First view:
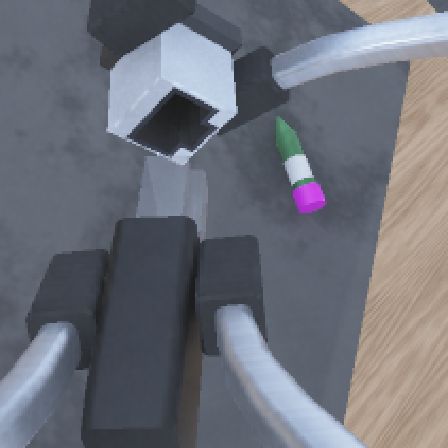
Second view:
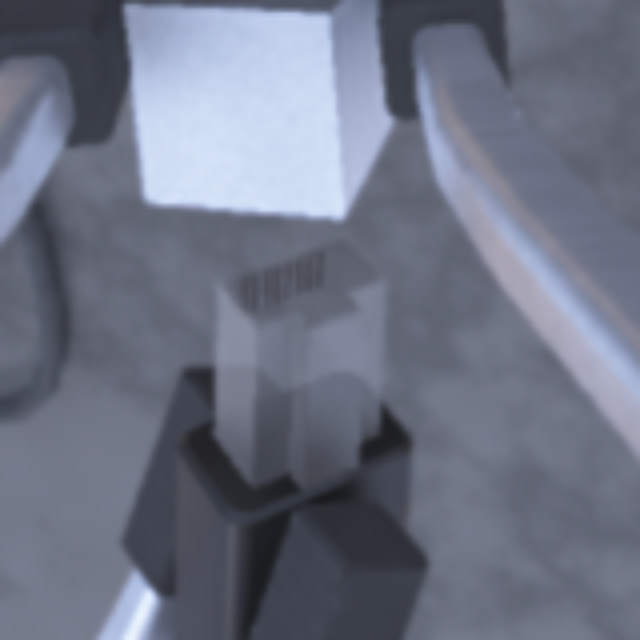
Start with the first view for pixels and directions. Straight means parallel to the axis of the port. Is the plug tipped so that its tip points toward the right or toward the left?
Its tip points toward the right.
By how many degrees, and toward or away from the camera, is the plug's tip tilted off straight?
4 degrees, away from the camera.
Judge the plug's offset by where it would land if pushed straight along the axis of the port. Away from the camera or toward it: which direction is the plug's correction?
Toward the camera.
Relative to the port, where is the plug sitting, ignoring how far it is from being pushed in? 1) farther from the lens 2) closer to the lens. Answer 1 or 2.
1
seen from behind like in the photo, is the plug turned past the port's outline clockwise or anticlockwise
anticlockwise
